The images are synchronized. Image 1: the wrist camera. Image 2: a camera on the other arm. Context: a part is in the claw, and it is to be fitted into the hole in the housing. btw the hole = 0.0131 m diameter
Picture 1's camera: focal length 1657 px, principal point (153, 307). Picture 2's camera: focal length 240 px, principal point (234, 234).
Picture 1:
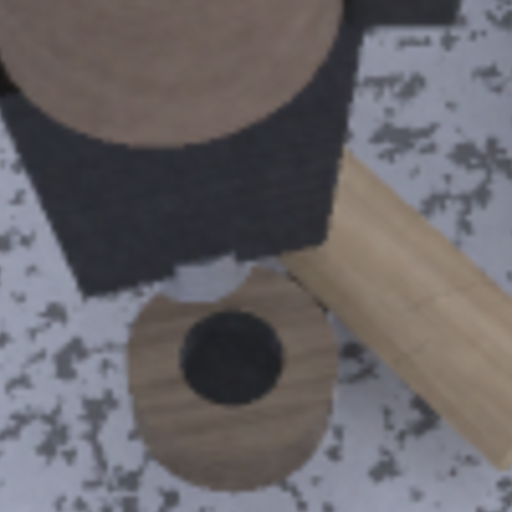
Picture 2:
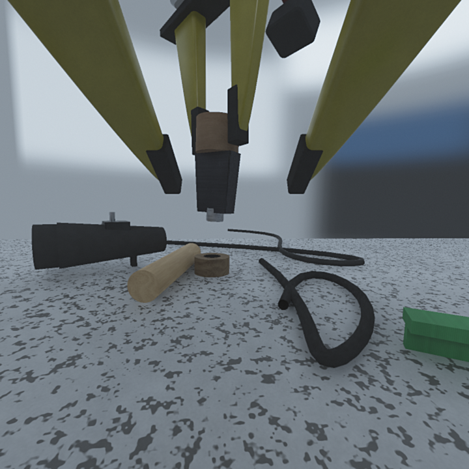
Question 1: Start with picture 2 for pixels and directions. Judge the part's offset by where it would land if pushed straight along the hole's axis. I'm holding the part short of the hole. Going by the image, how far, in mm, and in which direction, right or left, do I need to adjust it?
1.7 mm, left
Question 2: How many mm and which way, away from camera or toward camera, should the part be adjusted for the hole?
3.4 mm away from the camera.
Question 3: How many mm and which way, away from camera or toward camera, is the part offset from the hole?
3.4 mm toward the camera.
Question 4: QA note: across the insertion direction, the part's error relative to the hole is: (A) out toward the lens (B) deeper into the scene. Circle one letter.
A
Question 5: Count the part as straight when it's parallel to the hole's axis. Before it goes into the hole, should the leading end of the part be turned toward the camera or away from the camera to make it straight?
toward
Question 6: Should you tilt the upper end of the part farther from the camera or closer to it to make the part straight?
farther
